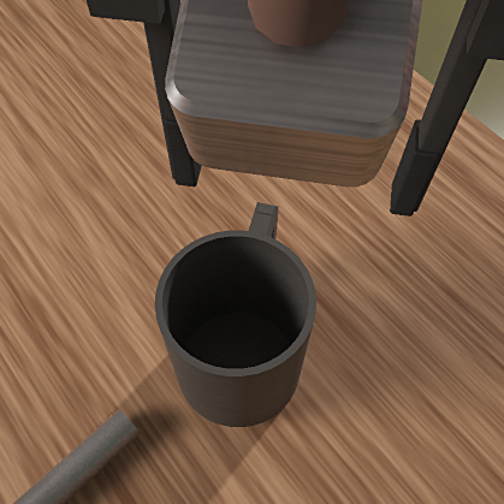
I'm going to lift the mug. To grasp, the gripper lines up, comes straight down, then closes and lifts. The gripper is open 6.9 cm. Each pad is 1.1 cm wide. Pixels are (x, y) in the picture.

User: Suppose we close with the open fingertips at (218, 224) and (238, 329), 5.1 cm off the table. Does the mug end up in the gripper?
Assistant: Yes.
